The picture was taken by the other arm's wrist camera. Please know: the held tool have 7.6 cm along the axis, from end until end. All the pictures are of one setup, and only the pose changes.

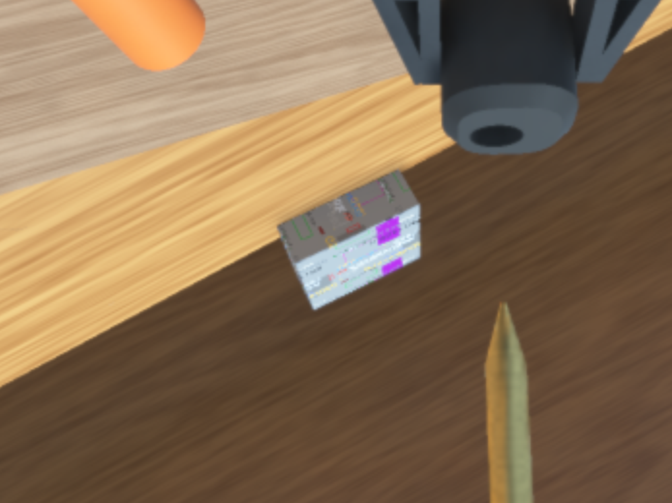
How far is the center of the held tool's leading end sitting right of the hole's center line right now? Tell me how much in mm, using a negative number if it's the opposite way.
0.0
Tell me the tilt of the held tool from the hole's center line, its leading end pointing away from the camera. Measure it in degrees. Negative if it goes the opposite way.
0
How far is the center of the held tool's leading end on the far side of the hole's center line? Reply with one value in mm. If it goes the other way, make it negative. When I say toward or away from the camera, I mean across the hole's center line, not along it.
0.0

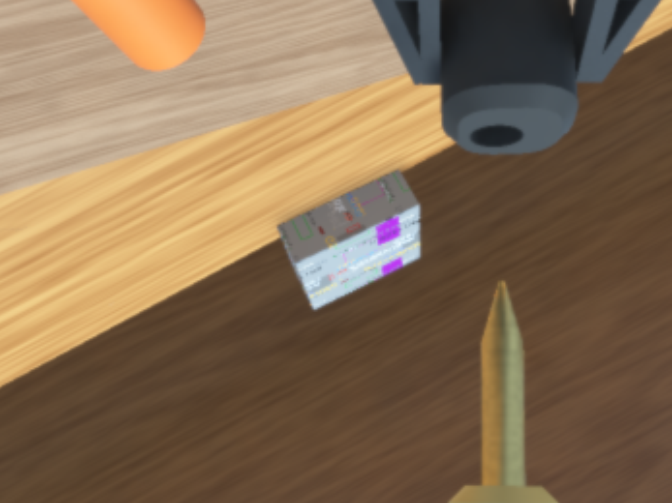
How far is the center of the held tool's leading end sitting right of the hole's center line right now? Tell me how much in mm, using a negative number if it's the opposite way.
-0.1
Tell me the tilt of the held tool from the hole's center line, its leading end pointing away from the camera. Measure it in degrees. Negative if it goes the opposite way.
1
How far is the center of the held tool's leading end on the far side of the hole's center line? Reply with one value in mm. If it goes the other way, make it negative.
-1.5

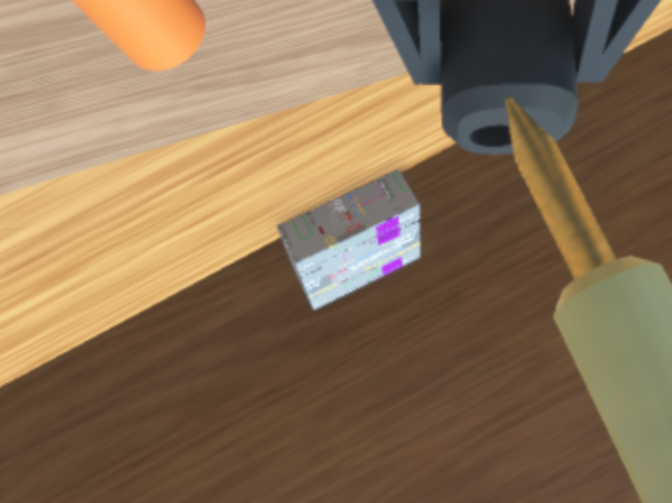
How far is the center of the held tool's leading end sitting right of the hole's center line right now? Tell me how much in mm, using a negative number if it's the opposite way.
1.7
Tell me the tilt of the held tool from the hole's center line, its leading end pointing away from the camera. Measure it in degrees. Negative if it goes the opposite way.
4
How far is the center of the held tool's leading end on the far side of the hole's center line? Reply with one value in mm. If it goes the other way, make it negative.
-12.0

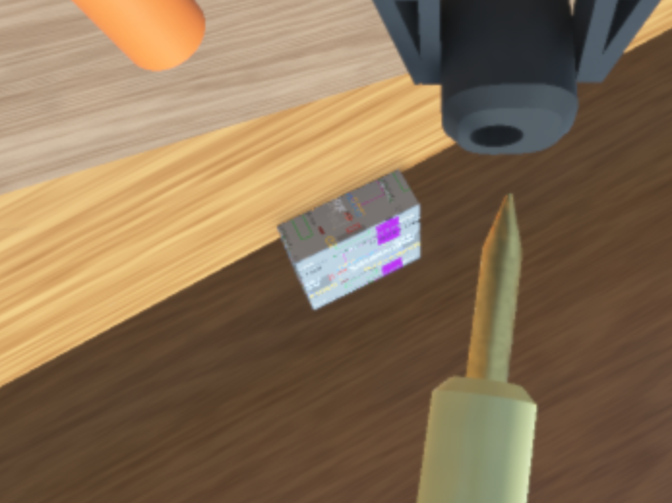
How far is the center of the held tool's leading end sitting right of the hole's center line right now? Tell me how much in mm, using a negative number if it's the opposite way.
1.4
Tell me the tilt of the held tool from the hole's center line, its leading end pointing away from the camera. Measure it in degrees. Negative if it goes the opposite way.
-1
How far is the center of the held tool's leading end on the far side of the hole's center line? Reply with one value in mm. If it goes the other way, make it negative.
-0.7

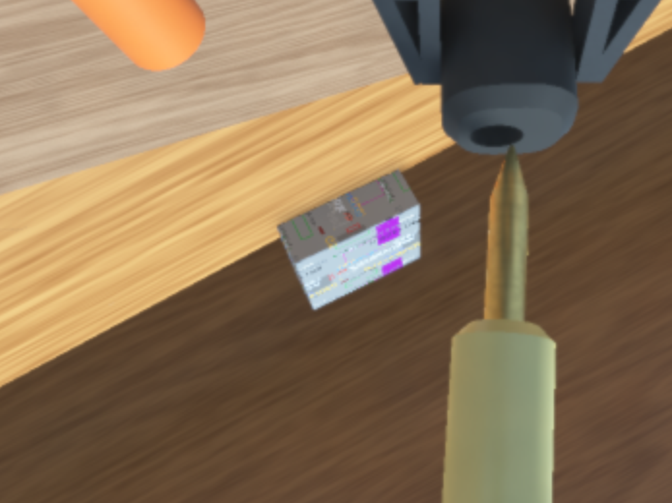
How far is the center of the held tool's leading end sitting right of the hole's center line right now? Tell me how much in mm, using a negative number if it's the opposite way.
2.1
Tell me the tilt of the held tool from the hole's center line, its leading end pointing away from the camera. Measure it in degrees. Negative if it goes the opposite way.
1
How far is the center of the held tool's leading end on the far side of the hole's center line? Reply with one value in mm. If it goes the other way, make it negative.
0.5

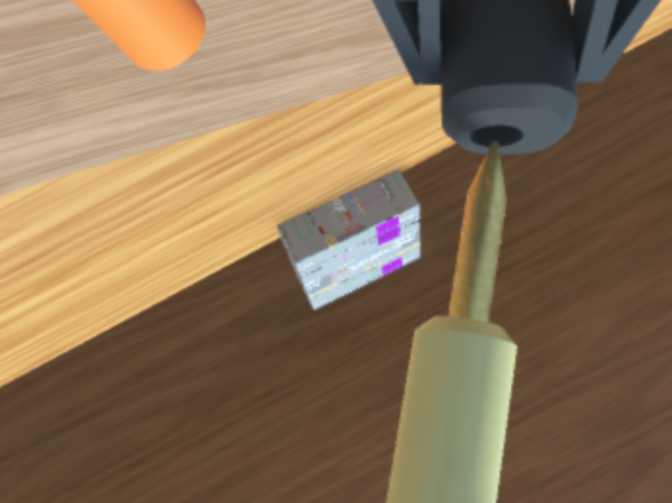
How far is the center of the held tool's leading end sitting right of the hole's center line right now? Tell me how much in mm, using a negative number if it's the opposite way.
-0.2
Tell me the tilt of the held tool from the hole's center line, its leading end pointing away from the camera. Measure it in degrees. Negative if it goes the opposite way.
-1
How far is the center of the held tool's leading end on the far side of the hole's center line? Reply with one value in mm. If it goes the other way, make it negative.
-1.4

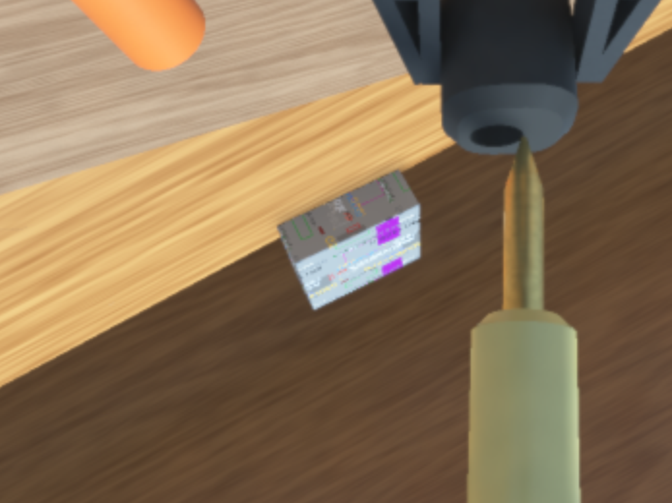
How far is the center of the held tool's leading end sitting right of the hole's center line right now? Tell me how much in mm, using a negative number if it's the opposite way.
3.8
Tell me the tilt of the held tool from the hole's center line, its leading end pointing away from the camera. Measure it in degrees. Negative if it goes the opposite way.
2
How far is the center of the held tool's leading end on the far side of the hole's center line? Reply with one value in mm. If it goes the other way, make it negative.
-0.3

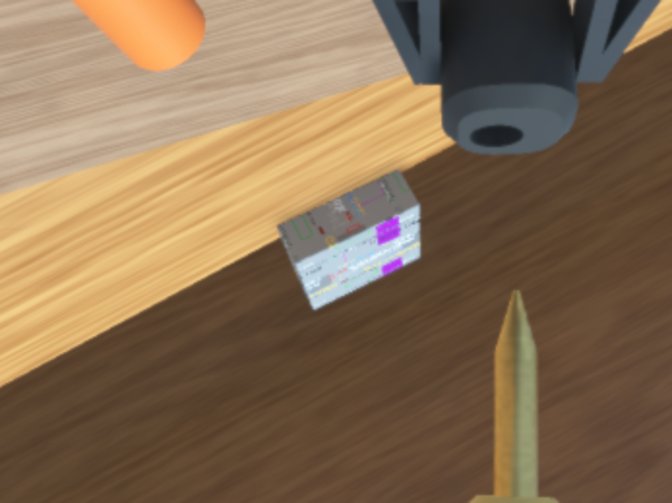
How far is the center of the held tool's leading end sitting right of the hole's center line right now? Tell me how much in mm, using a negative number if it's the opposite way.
1.8
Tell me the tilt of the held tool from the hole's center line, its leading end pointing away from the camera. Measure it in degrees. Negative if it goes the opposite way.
0
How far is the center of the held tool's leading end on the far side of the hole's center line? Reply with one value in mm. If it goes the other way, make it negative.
-1.7
